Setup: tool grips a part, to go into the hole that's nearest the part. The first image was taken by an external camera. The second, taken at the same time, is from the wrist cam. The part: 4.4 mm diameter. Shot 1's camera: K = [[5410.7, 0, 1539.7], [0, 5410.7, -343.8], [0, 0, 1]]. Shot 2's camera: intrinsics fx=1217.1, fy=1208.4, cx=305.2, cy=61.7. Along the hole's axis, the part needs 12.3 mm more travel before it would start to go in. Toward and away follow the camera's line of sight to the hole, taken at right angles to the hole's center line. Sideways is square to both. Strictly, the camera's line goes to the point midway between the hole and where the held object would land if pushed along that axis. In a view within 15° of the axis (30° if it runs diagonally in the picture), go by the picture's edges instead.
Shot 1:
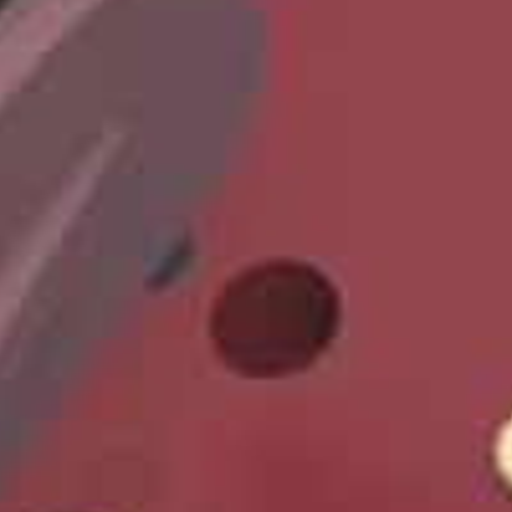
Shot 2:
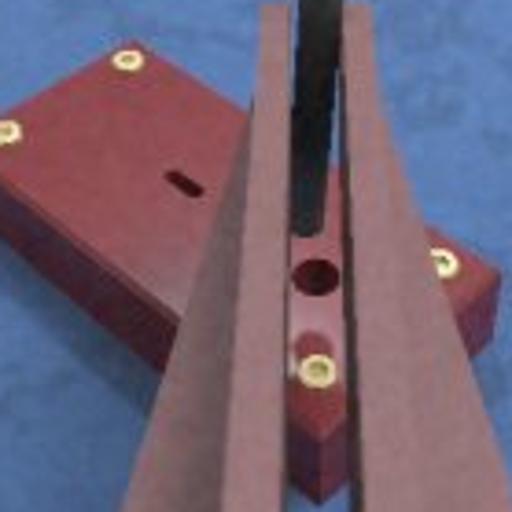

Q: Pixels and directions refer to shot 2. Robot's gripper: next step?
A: Tilt the part's upper end 3.3° left and 4.0° to the near side, pivoting on its tip. Shift the part 1.4 mm right and 3.0 mm to the far side. Then guide it straight in.

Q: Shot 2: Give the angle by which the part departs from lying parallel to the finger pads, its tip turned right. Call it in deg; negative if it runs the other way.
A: -3.3
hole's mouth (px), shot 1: [274, 318]
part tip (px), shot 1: [143, 247]
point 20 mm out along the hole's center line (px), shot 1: [169, 136]
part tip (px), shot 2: [304, 224]
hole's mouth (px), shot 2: [316, 277]
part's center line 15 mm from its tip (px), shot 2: [312, 118]
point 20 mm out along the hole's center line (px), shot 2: [317, 155]
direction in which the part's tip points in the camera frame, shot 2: [-0.06, 0.82, 0.57]
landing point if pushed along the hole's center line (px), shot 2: [304, 296]
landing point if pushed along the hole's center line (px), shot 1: [209, 354]
